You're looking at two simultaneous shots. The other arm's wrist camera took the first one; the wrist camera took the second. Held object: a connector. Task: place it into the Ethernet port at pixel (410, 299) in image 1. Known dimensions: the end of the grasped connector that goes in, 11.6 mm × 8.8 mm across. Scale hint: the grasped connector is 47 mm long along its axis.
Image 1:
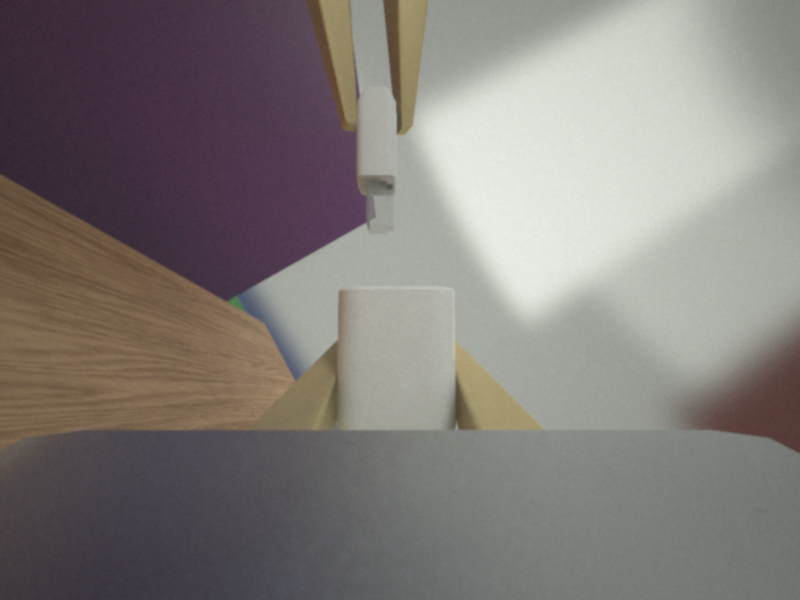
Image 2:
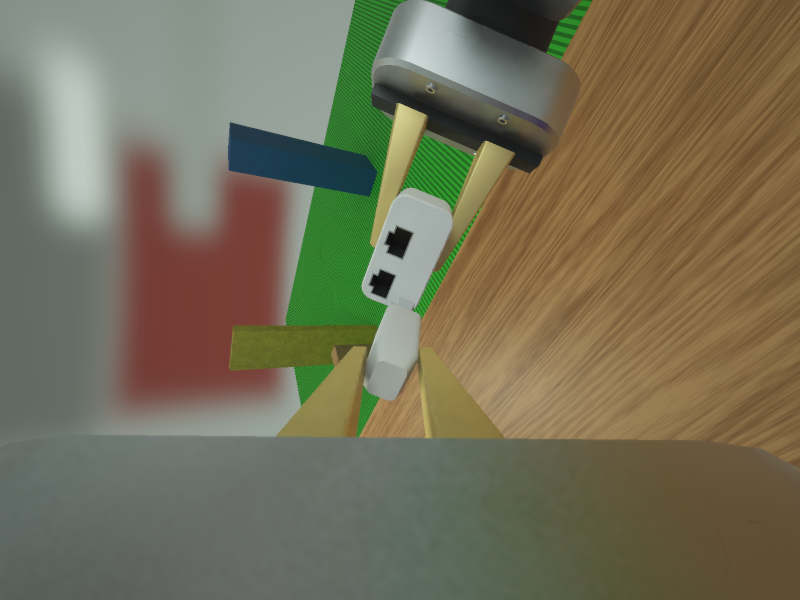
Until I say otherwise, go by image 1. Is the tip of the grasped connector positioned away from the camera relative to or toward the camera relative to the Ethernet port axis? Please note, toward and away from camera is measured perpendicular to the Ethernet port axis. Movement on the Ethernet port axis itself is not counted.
toward

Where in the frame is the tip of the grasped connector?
(377, 229)

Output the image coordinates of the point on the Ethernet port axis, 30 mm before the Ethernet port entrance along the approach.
(409, 213)

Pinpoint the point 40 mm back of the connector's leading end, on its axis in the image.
(377, 117)

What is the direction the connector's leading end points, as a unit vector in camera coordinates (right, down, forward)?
[0.01, 1.00, -0.07]

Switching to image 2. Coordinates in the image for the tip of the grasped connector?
(401, 311)

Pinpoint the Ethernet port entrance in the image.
(383, 284)

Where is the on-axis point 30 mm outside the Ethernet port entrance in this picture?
(371, 310)

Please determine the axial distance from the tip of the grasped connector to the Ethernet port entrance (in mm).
24 mm

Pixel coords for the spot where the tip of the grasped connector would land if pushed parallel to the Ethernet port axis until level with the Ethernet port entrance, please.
(406, 290)

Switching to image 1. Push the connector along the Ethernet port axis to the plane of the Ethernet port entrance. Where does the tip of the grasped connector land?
(377, 298)
